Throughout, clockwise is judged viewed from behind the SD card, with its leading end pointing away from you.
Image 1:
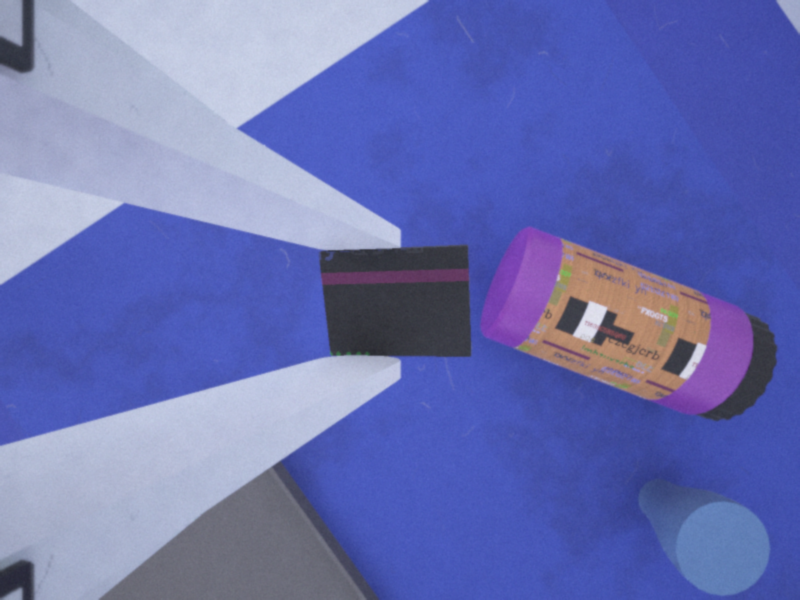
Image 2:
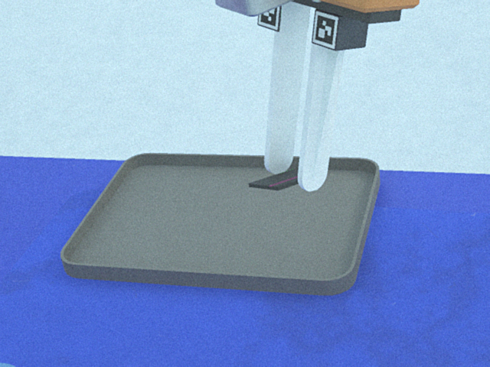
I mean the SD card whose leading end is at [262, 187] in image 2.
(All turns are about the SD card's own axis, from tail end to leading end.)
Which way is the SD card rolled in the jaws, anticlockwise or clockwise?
Clockwise
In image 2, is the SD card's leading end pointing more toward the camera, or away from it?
Toward
